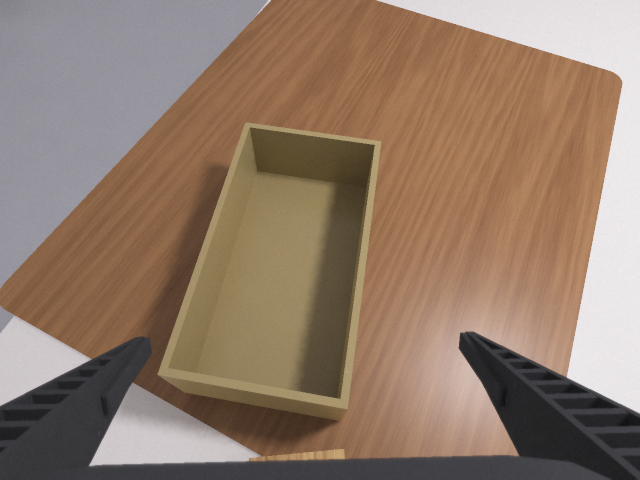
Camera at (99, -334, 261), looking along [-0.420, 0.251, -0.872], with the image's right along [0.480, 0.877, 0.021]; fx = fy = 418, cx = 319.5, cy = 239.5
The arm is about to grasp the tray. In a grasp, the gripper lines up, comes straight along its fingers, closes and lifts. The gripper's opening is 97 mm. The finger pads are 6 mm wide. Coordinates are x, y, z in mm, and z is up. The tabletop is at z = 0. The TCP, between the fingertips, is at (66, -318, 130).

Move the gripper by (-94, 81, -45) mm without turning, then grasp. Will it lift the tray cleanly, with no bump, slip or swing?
No.

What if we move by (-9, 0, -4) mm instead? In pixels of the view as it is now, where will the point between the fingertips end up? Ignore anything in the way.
(294, 322)

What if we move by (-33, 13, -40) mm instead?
(298, 287)

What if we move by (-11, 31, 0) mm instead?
(373, 272)

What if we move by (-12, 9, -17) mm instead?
(313, 315)
